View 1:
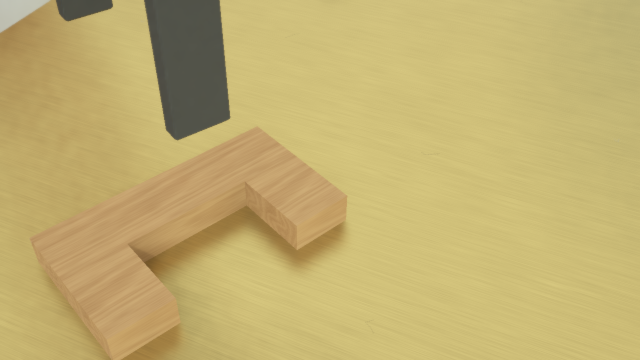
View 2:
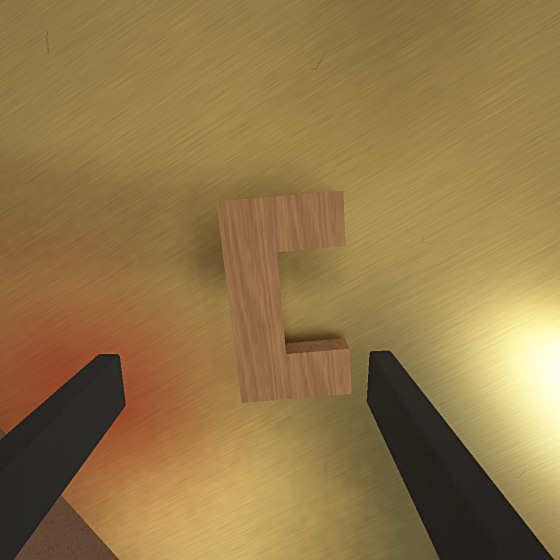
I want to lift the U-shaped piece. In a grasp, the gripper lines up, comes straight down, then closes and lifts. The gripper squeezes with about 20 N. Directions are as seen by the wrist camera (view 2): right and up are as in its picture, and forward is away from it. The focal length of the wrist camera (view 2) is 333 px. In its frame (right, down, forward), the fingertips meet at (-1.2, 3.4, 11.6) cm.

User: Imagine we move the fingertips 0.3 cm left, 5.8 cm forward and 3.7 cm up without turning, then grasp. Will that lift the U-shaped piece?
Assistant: No.

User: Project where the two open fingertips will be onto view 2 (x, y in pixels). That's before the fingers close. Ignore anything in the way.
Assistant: (170, 274) and (332, 273)
